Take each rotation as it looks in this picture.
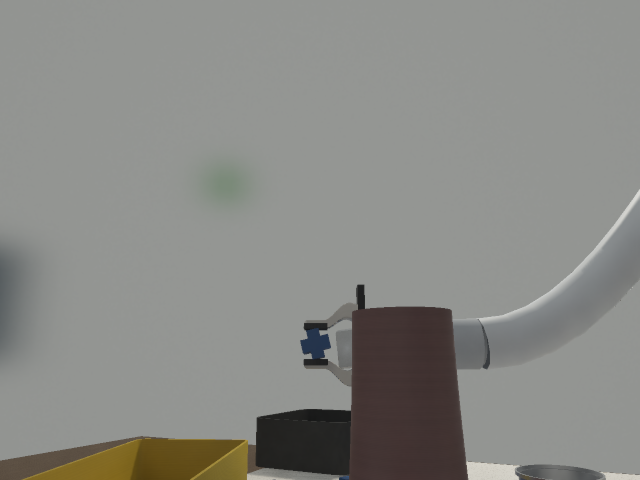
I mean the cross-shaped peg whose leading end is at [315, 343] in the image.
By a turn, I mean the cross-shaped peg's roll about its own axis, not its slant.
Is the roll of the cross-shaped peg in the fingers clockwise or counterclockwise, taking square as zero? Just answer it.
Counterclockwise
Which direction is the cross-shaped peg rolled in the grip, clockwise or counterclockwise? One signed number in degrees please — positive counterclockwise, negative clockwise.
13
